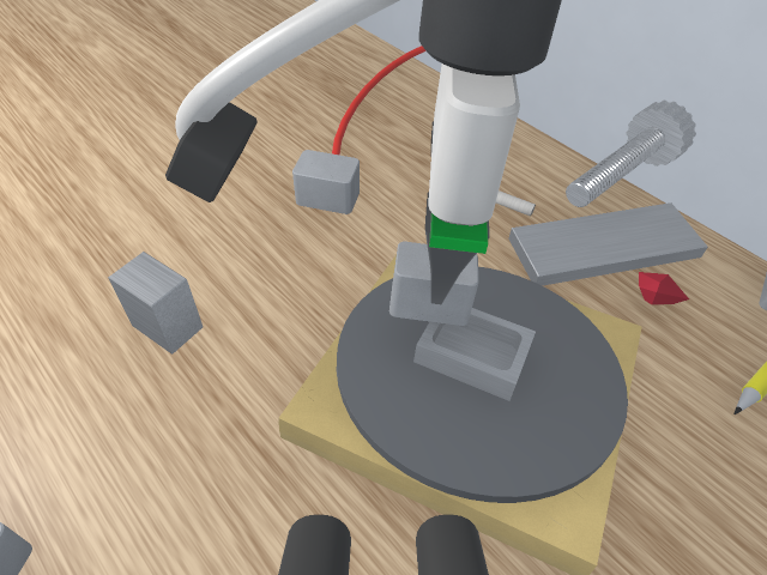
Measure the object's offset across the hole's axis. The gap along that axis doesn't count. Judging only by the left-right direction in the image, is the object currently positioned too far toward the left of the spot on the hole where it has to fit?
Yes
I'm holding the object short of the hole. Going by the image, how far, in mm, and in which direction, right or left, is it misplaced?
30.7 mm, left
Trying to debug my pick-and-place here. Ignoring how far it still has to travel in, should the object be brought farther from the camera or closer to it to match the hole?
Closer
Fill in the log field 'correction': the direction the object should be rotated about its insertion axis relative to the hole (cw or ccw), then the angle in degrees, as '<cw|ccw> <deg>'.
cw 19
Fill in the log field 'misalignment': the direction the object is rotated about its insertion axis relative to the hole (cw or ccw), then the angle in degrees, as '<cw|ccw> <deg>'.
ccw 19
